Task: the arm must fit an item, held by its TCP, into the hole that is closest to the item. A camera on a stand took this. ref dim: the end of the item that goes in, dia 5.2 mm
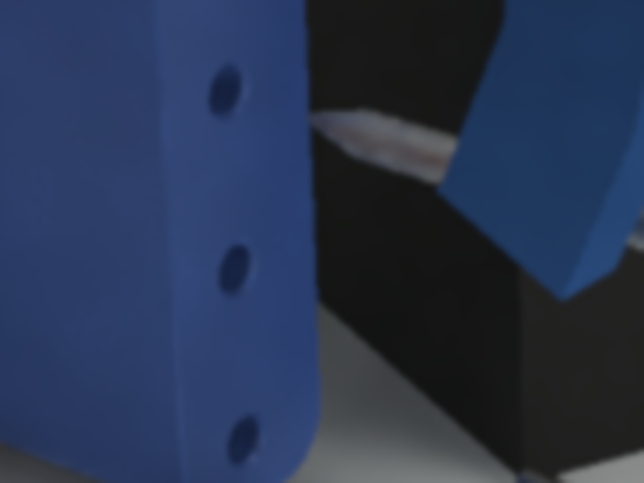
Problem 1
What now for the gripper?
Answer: It's lined up and straight, so slide it straight in.
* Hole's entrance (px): (229, 91)
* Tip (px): (307, 116)
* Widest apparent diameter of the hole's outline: 52 px
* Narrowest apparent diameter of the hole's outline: 31 px
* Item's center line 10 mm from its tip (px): (379, 139)
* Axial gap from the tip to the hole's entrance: 11 mm
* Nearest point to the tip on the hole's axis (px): (307, 116)
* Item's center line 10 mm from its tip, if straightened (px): (379, 139)
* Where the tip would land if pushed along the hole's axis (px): (229, 92)
